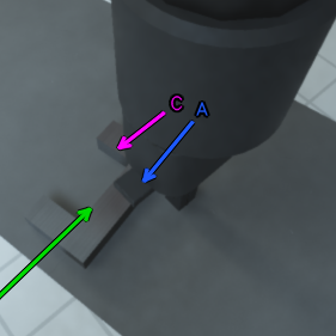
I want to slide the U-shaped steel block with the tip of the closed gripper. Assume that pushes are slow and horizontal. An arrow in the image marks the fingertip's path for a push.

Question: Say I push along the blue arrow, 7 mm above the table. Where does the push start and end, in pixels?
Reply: From (192, 122) to (144, 180)

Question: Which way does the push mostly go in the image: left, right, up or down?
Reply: down

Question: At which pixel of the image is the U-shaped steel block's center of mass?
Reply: (106, 194)

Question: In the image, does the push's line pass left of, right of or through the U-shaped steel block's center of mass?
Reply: Right of it

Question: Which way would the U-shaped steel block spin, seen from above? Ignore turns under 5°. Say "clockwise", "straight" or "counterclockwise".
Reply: clockwise
